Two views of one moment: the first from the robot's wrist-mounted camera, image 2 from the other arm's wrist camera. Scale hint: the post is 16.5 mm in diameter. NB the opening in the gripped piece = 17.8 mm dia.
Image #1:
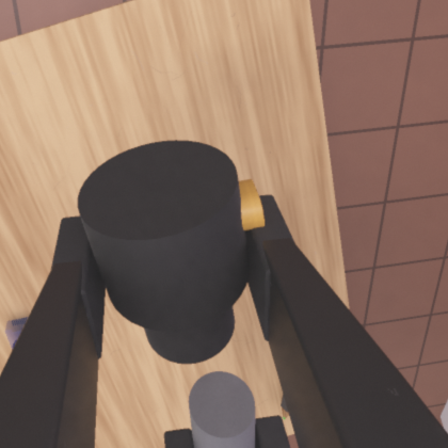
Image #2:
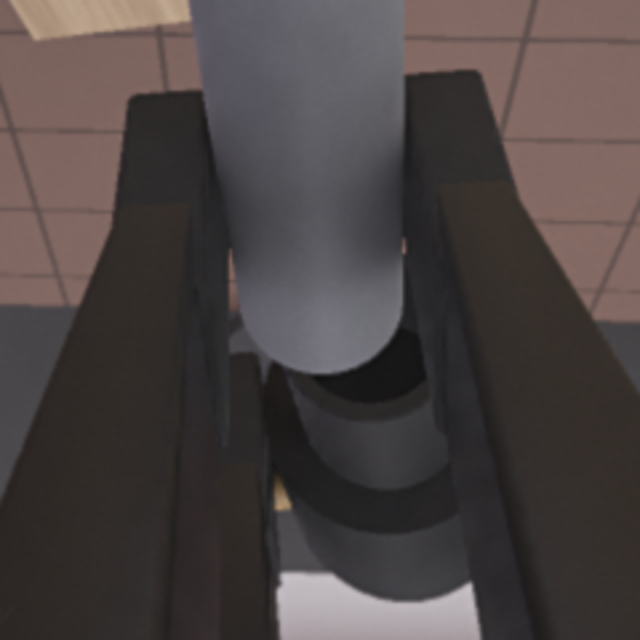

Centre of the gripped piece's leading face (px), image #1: (189, 322)
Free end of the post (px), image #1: (221, 402)
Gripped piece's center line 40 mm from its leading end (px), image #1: (157, 191)
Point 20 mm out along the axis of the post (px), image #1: (218, 351)
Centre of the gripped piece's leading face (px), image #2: (369, 328)
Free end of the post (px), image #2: (320, 294)
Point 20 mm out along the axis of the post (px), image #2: (328, 388)
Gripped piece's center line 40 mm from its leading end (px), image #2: (399, 469)
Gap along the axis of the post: 21 mm
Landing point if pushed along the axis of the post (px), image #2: (365, 225)
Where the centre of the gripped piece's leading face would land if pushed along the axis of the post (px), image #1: (195, 376)

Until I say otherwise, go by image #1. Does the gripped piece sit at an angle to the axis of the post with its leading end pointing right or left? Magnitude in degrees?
Right, 5°

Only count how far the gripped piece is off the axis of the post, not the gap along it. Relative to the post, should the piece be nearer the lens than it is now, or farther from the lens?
Nearer

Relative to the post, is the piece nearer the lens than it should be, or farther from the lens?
Farther

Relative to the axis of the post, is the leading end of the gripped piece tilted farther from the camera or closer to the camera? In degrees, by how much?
0°

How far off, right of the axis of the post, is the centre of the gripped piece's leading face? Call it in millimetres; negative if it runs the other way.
-6

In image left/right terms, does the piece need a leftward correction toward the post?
No
